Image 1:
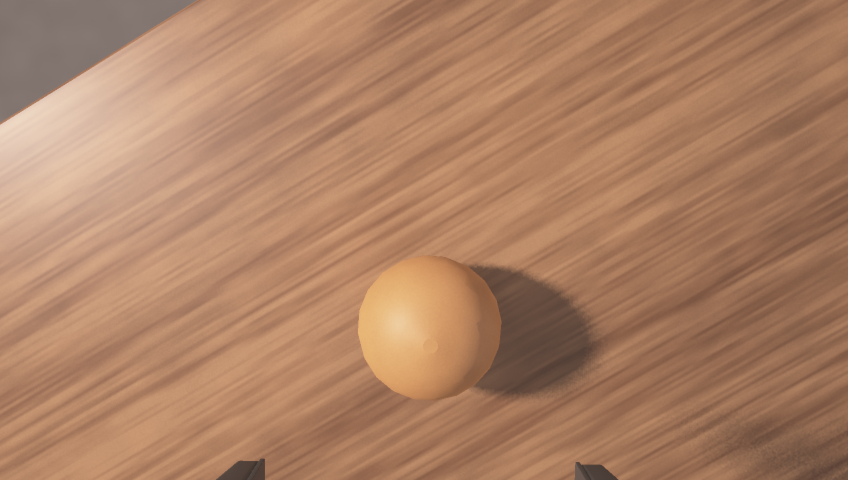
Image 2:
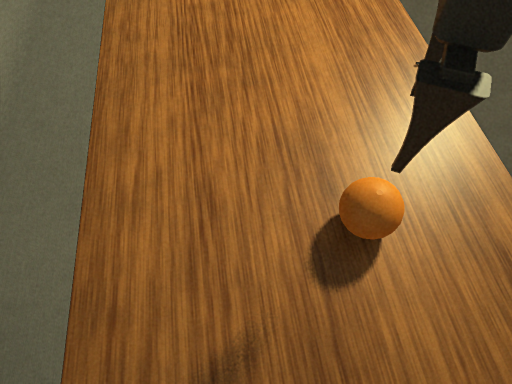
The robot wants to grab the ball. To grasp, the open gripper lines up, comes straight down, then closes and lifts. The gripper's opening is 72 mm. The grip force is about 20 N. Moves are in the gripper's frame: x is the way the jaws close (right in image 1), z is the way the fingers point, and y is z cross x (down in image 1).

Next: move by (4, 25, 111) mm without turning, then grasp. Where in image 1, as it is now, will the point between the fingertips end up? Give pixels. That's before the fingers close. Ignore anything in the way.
(428, 397)

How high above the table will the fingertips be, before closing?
39 mm

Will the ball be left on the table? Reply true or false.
true

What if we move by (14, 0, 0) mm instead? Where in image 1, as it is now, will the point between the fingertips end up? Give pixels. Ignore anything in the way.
(481, 474)

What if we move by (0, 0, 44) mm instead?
(420, 400)
